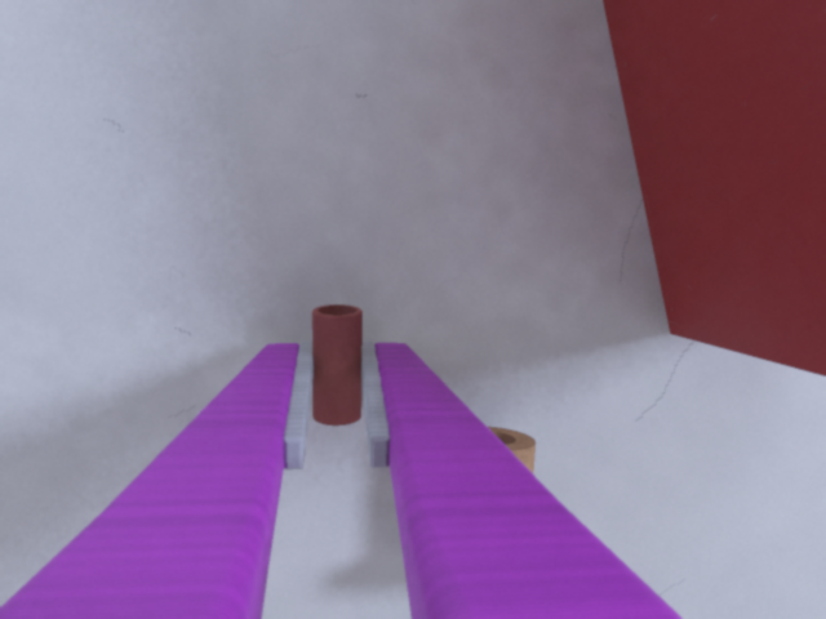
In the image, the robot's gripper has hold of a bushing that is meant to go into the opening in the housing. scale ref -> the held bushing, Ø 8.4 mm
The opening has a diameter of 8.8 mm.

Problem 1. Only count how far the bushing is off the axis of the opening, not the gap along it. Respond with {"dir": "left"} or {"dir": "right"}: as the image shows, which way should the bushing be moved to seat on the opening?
{"dir": "right"}

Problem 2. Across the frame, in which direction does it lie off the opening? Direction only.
left

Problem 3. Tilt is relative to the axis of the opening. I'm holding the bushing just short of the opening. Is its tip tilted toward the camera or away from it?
Away from the camera.

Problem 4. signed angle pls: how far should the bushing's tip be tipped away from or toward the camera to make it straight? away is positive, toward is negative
-9°

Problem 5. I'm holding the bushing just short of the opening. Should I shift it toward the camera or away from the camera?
I should shift it away from the camera.

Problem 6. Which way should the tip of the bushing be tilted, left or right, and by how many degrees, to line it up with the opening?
Left, 2 degrees
